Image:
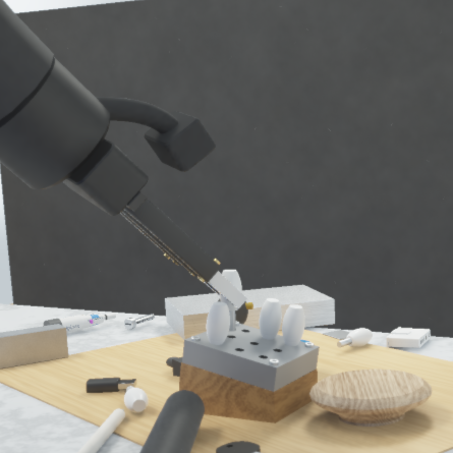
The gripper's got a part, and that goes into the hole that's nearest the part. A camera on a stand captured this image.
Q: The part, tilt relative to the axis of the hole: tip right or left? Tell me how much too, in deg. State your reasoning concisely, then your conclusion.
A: Tip at (231, 330)
30 mm back along its center line: (230, 288)
If it were straight, that would be at (236, 289)
The difference has a component of 6.1 px left
At about 1.45 px/mm, that's 6.1 / 1.45 = 4.2 mm
Its back end leans asin(4.2 / 30) = 8° that way, so its tip points right
Answer: Right, 8 degrees
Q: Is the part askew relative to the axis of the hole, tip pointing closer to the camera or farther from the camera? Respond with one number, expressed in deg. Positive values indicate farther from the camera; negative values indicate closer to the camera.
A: -6
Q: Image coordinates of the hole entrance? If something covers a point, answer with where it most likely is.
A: (231, 336)
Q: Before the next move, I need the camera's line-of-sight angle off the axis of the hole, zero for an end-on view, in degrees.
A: 71 degrees
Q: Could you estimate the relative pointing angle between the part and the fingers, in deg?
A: 47 degrees
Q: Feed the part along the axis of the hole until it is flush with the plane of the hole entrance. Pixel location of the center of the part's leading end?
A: (231, 336)
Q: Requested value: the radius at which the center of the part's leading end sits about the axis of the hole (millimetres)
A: 0.2 mm
